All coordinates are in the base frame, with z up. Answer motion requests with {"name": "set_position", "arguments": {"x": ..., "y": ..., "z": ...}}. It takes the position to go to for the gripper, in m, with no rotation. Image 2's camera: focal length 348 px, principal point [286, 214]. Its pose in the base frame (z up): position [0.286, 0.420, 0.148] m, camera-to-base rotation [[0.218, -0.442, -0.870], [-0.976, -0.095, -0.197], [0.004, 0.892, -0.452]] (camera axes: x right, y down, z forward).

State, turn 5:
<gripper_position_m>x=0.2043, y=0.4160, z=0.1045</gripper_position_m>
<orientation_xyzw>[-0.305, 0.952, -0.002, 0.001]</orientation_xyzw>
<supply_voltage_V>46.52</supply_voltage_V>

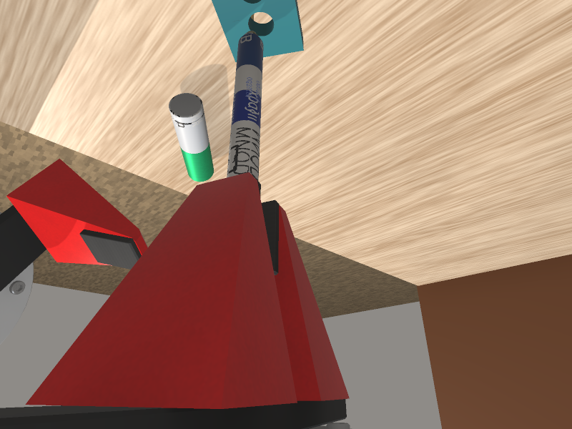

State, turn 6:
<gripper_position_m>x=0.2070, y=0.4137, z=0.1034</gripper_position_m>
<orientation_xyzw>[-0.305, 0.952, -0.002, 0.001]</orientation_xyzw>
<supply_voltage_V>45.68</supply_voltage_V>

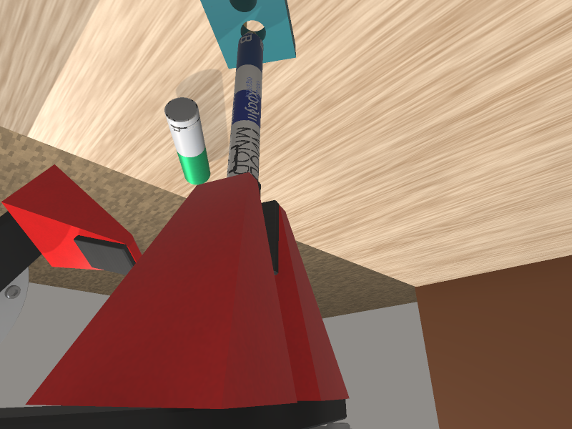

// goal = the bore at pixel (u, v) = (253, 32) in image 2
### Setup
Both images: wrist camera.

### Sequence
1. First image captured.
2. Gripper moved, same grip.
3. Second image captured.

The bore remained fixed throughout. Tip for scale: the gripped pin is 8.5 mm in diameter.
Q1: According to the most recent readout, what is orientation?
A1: [-0.305, 0.952, -0.002, 0.001]

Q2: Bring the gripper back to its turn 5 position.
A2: {"name": "set_position", "arguments": {"x": 0.2043, "y": 0.4160, "z": 0.1045}}

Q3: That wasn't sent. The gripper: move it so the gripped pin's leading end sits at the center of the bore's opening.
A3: {"name": "set_position", "arguments": {"x": 0.2074, "y": 0.4132, "z": 0.1022}}
